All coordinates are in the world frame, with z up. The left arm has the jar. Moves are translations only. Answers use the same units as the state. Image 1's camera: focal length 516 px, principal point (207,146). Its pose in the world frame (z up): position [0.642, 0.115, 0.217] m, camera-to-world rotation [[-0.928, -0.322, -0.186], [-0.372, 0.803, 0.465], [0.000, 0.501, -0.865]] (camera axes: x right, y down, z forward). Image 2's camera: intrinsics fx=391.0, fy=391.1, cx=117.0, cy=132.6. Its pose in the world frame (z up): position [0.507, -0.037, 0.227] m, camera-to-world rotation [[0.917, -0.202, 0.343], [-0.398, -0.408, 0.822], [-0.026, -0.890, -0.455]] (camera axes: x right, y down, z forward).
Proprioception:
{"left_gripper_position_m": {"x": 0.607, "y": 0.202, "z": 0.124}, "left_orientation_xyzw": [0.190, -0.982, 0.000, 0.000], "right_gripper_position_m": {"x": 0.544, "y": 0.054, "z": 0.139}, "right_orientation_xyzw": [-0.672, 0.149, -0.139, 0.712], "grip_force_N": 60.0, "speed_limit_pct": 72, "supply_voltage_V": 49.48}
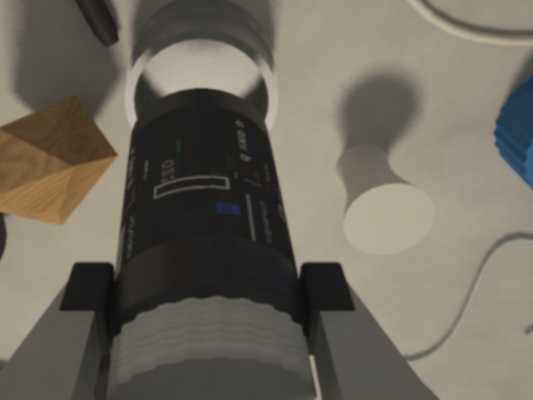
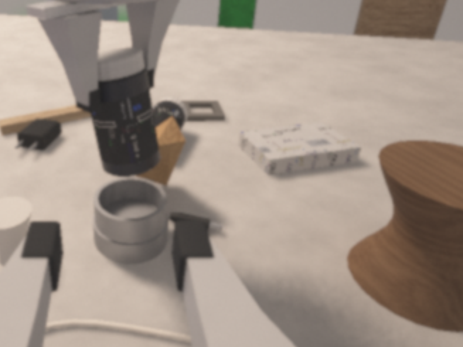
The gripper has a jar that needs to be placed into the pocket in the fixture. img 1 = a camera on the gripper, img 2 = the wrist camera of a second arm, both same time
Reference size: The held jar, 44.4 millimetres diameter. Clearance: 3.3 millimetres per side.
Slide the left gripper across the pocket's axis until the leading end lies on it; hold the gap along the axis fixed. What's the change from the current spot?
{"x": -0.001, "y": 0.002, "z": 0.000}
